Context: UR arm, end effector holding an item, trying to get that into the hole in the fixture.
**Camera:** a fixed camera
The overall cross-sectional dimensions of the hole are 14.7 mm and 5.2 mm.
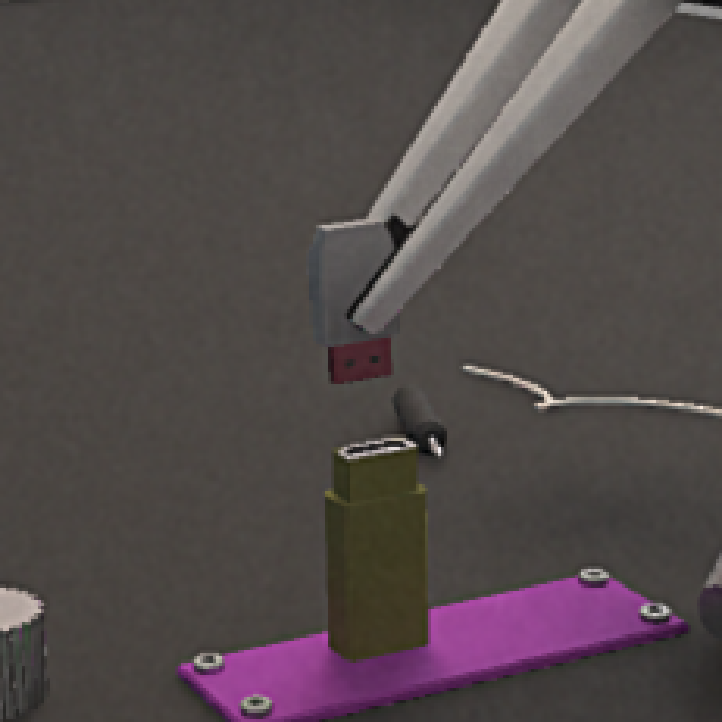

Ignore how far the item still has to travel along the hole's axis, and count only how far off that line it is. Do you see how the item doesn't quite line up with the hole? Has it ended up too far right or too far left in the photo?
It's ended up too far left.
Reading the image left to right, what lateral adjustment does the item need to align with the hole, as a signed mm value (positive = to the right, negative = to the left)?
+3.0 mm
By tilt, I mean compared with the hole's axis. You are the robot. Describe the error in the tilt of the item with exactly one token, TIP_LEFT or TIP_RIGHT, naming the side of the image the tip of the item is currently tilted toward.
TIP_RIGHT
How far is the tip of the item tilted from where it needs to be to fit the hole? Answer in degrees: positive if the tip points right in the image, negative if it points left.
+1.9°
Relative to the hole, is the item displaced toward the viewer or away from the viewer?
Away from the viewer
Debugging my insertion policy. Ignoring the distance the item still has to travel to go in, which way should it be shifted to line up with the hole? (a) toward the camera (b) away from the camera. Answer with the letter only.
a
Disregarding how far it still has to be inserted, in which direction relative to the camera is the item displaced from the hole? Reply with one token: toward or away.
away
